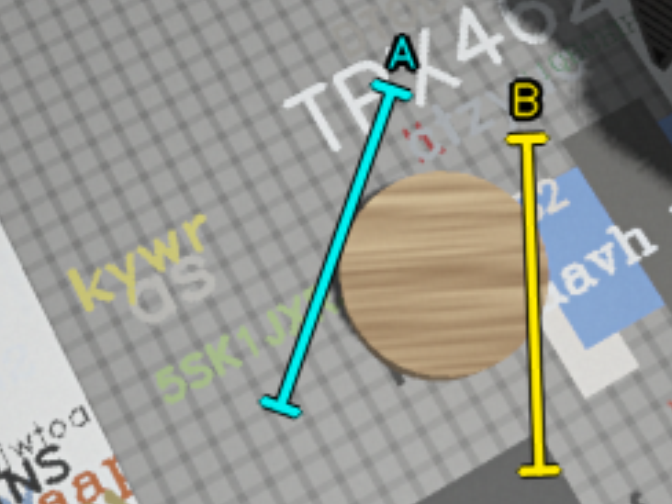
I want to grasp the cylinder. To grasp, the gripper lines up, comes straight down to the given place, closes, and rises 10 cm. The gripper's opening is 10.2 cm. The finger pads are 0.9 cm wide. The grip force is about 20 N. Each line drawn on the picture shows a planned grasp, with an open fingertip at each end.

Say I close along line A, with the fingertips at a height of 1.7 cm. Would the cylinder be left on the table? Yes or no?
Yes
